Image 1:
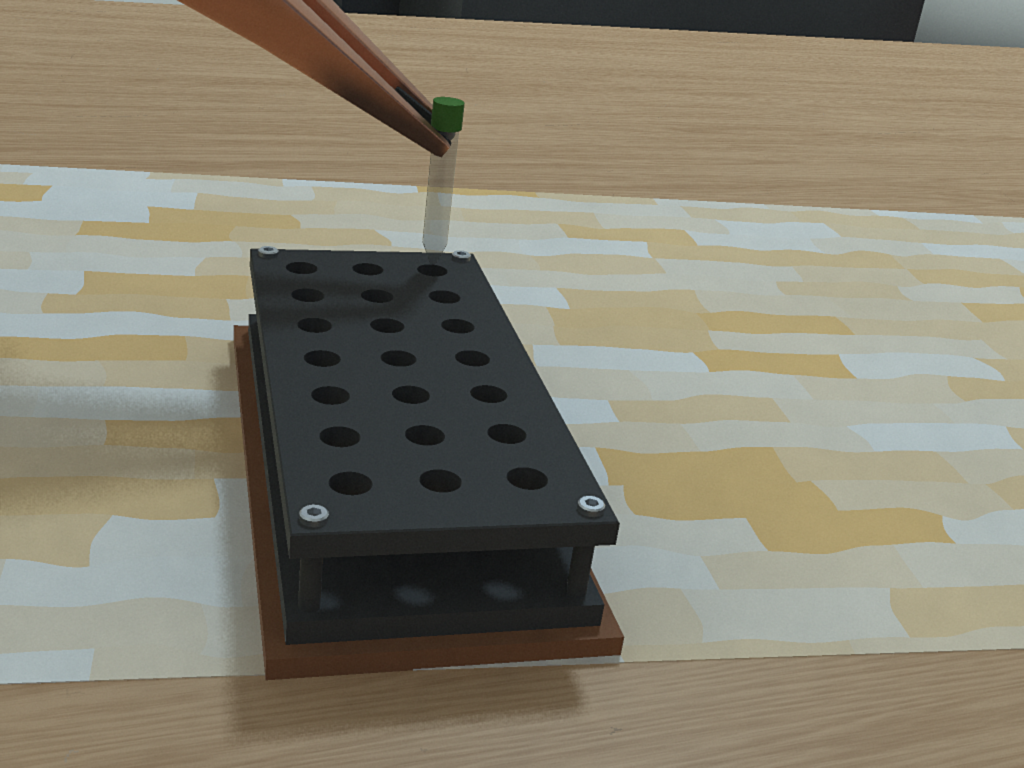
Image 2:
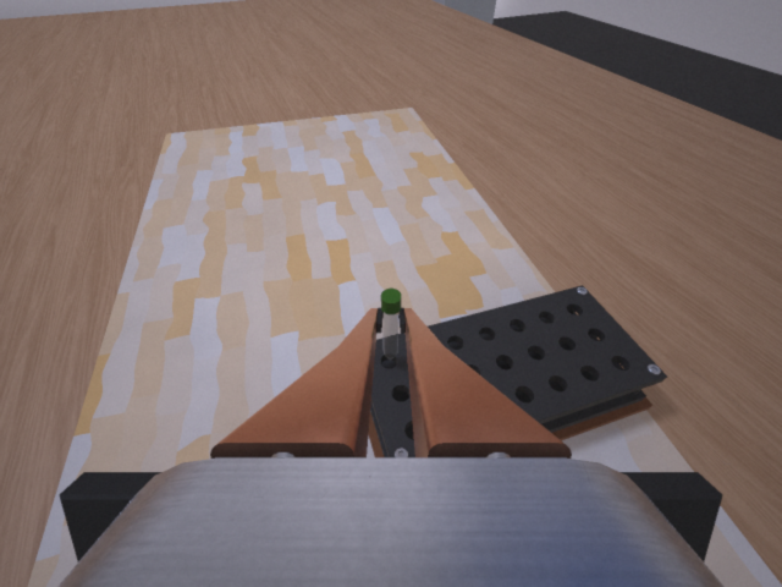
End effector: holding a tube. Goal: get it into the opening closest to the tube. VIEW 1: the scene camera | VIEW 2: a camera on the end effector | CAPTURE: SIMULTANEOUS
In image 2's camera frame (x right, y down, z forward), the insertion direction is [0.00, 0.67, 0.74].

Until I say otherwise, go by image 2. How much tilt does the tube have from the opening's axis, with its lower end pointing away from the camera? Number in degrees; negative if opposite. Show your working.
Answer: If it were straight, the tube would be seen about 32° from end-on
It's seen about 33° from end-on
Its upper end leans 33 - 32 = 1° further from the camera, so its lower end points nearer to the camera
So: -1
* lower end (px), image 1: (432, 263)
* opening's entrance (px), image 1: (432, 270)
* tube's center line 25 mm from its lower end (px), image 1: (440, 190)
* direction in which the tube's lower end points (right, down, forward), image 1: [-0.12, 0.88, 0.46]
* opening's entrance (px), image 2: (388, 361)
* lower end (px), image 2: (390, 358)
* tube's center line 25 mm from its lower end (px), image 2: (390, 332)
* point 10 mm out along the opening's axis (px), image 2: (388, 351)
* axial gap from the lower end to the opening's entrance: 2.8 mm
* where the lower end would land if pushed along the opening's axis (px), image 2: (390, 361)
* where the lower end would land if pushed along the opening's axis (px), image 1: (431, 271)
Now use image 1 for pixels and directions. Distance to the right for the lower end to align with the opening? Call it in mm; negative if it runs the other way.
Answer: 0.1
